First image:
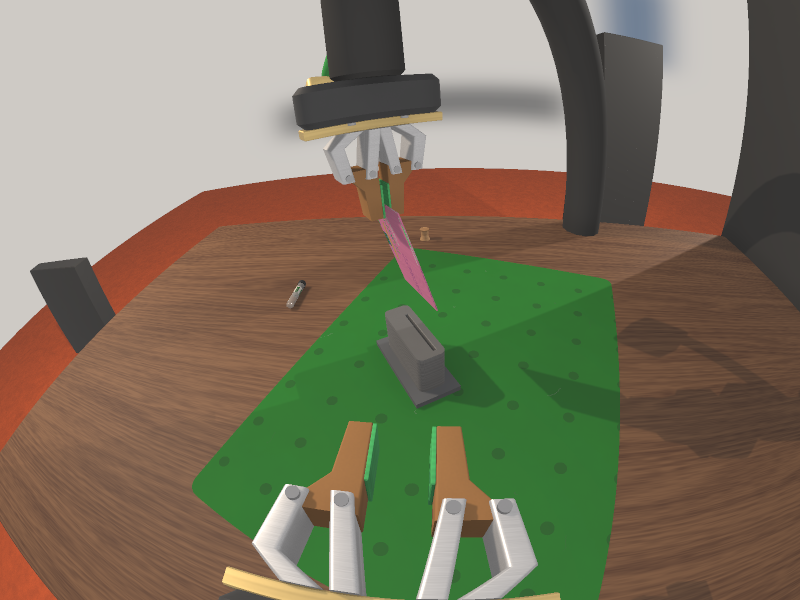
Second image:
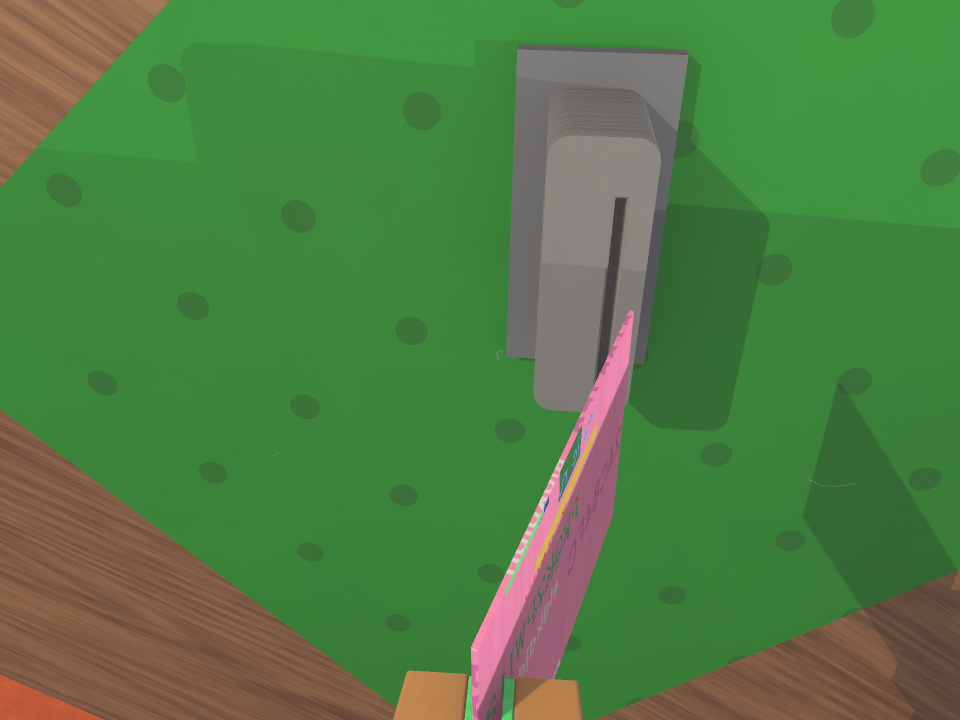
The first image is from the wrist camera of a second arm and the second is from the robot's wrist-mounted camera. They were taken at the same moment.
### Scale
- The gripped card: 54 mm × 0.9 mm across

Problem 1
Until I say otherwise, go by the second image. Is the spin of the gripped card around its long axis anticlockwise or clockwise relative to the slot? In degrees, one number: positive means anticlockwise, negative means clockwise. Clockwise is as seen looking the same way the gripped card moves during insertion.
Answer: 1

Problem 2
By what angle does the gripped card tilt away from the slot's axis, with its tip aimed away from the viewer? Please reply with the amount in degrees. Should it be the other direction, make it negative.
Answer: 3

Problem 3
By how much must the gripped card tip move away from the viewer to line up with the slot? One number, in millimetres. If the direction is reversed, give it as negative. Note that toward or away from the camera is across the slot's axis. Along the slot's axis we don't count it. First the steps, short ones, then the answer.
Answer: The second image: tip at (620, 420), slot at (609, 302)
The first image: tip at (420, 294), slot at (419, 330)
Let g be the gap along the axis, d the offset away from the second image's camera, and s the offset to the right in the second image
s ≈ -0.2 mm
In the second image it looks 25.2 mm out along the axis: 0.49 g + 0.87 d = 25.2
In the first image it looks 29.5 mm out along the axis: 0.76 g - 0.53 d + 0.37 s = 29.5
Solving: g = 42.4 mm, d = 5.1 mm
Answer: -5.1

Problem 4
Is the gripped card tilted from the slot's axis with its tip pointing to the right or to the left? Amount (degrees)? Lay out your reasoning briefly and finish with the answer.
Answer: Tip at (620, 420)
50 mm back along its center line: (553, 588)
If it were straight, that would be at (639, 603)
The difference has a component of 84.0 px to the left
At about 6.05 px/mm, that's 84.0 / 6.05 = 13.9 mm
Its tail end leans asin(13.9 / 50) = 16° that way, so its tip points to the right
Answer: Right, 16°
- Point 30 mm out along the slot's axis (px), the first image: (417, 303)
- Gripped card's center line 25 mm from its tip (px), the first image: (410, 270)
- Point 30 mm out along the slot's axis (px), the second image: (616, 368)
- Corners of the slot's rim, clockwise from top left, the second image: (615, 198), (627, 199), (604, 393), (594, 392)
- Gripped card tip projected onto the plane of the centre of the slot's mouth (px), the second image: (610, 320)
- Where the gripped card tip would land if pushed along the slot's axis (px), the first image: (422, 333)

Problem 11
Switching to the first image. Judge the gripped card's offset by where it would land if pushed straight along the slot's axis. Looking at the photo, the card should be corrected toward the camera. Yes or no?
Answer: No

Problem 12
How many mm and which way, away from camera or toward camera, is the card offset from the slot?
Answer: 4.3 mm toward the camera.
